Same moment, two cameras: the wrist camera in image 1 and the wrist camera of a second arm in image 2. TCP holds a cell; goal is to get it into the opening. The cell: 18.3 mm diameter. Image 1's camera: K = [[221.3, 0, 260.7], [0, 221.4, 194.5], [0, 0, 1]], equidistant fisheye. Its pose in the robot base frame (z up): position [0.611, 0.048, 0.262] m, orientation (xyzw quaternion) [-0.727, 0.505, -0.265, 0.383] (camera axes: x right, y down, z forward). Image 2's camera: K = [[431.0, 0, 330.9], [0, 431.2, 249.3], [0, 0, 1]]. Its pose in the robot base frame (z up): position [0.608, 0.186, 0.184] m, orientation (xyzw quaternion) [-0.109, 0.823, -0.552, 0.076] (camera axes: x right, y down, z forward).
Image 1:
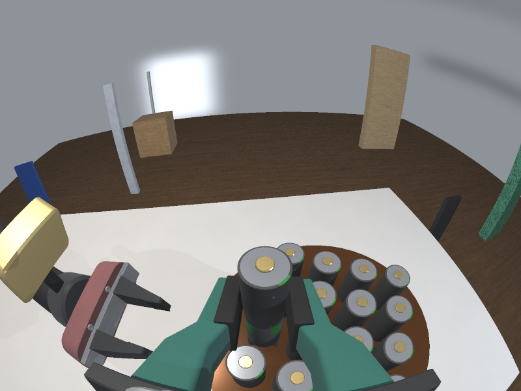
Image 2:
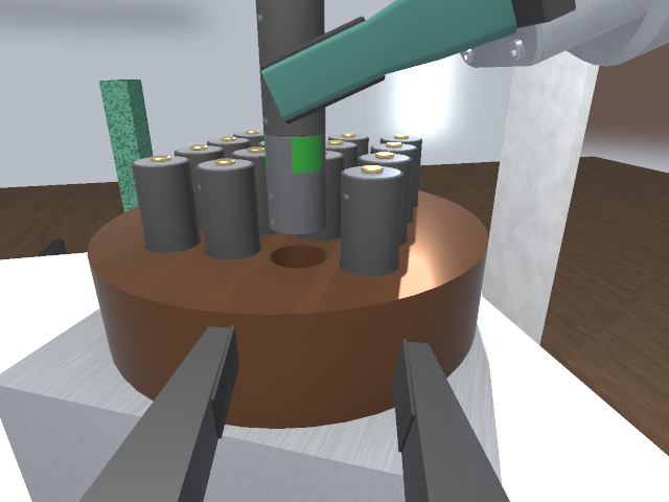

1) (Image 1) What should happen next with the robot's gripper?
It's lined up and straight, so push it straight in.
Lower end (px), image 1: x=263, y=332
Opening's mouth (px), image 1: x=263, y=338
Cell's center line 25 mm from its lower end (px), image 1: x=264, y=315
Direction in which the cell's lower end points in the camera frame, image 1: [0.00, 0.82, 0.57]
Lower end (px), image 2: x=298, y=225
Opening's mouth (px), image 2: x=298, y=255
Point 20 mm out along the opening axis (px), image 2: x=296, y=197
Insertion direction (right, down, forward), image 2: [0.00, 0.93, 0.38]
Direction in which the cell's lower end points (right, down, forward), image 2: [0.00, 0.92, 0.38]
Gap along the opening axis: 10.5 mm
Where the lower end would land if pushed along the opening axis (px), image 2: x=299, y=255
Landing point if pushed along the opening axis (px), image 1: x=263, y=338
